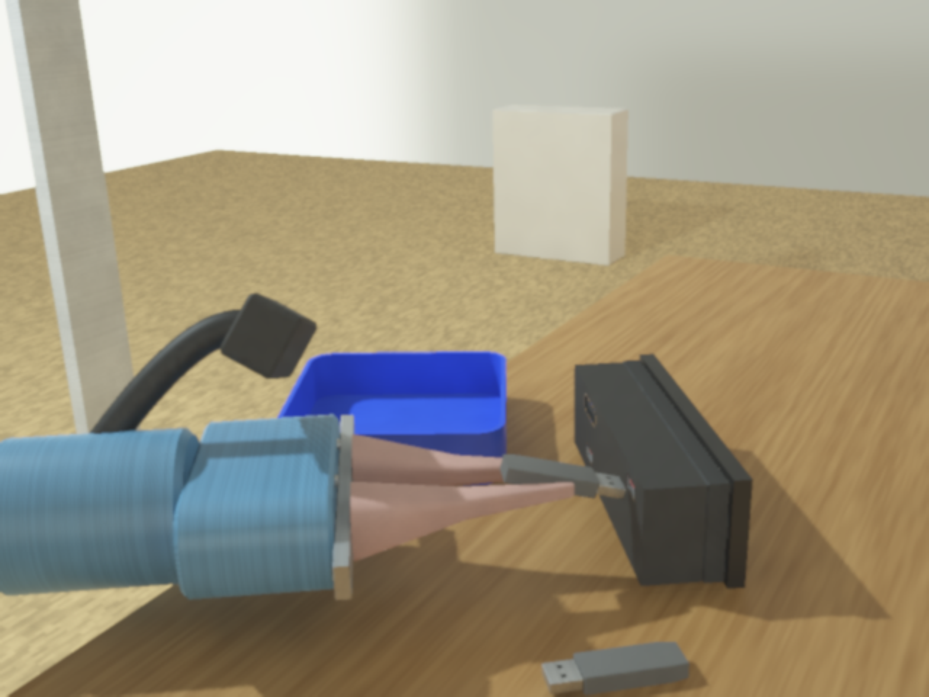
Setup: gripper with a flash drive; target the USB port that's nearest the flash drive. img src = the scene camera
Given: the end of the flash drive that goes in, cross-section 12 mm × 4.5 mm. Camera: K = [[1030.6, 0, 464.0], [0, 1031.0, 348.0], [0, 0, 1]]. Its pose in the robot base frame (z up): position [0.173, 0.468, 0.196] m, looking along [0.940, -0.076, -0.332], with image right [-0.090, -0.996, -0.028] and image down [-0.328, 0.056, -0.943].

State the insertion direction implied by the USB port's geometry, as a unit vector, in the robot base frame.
[0.00, -1.00, 0.00]
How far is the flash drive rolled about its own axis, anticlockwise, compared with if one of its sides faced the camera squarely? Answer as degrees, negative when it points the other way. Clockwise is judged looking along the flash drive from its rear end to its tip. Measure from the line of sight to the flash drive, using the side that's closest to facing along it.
-24.0
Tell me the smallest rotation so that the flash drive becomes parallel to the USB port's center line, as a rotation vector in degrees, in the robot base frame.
[-15, 0, -1]
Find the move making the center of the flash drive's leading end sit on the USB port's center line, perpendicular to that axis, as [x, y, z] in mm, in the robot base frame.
[0.0, 0.0, 0.0]
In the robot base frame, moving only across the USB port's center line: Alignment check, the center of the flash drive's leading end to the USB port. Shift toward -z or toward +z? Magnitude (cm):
0.0 cm
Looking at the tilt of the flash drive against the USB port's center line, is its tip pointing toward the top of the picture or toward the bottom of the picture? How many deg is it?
down, 12.6°
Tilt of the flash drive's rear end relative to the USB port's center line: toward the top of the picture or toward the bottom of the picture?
up
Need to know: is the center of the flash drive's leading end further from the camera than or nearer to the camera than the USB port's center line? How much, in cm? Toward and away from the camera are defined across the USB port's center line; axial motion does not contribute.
Unclear from this view: probably between 0.3 cm nearer and 0.9 cm further. I'd look again from closer, or from another side.
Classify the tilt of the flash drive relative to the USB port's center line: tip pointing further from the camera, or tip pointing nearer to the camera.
further
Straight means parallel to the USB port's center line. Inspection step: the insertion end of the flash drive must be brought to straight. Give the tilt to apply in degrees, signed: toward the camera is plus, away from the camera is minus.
7.6°
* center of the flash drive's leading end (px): [621, 487]
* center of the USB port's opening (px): [630, 486]
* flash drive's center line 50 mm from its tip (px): [505, 468]
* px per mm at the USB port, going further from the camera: 0.5
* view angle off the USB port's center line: 77.0°
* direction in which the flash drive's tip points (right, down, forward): [0.97, 0.18, 0.17]
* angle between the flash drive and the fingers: 14.6°
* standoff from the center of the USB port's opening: 0.4 cm
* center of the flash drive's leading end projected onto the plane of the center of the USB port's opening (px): [630, 486]
